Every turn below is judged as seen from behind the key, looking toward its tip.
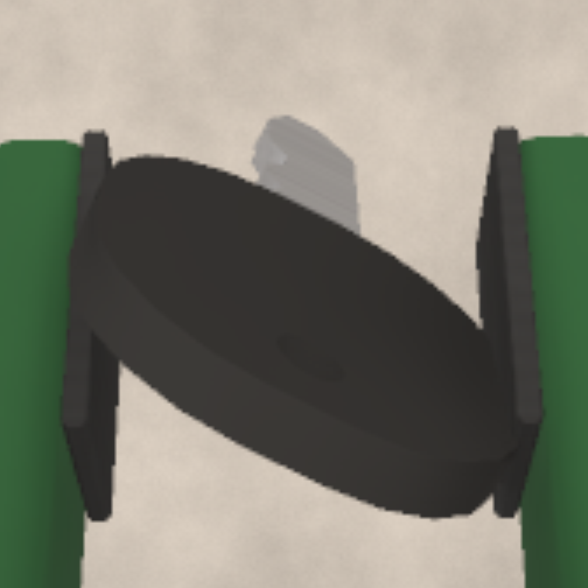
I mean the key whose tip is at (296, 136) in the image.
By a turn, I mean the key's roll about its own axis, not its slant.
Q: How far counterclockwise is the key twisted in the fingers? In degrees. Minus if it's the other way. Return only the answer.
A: -28

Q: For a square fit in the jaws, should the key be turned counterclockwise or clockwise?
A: Counterclockwise
